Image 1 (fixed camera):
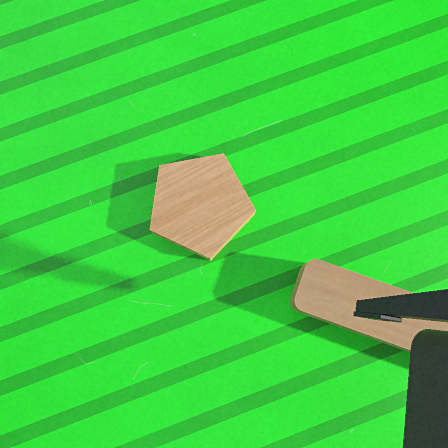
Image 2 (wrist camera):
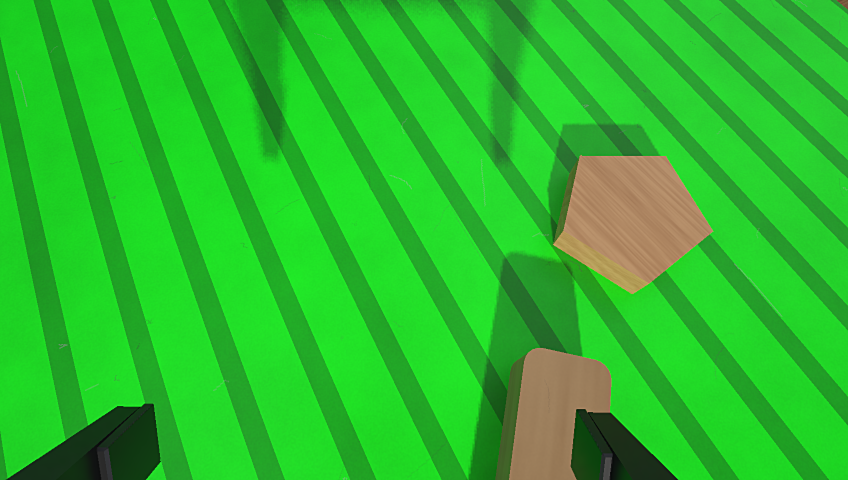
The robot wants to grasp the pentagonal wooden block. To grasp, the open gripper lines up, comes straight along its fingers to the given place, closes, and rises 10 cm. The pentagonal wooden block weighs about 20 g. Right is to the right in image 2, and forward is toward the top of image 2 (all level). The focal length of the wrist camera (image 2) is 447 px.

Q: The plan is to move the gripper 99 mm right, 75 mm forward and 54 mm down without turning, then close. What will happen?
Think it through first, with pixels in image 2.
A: Open fingertips: [525, 226] and [752, 229]
Their height above the table: 13 mm
Way in: clear.
The fingers overlap it by 7 mm from their tips.
Width at the pads: 58 mm
Once gripped, the pads press on it head-on.
Weight: about 20 g
Center of mass: [626, 217]
The pads can hold that.
Answer: It's held firmly, and lifts cleanly.

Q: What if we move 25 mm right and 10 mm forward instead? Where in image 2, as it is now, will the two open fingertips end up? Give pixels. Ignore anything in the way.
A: [279, 383] and [675, 388]

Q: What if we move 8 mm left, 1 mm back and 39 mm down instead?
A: [201, 434] and [506, 438]

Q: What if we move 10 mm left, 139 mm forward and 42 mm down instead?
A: [264, 78] and [476, 82]

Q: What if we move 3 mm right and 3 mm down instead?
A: [180, 432] and [583, 437]
